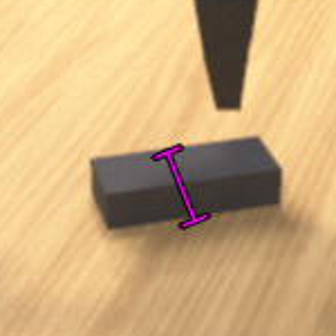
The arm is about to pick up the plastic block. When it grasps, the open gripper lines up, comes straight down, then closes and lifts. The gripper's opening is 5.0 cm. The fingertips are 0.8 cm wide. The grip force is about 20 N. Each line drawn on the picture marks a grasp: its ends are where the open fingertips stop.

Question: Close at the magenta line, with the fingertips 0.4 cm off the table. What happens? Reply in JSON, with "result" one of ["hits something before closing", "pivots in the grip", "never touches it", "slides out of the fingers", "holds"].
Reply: {"result": "holds"}
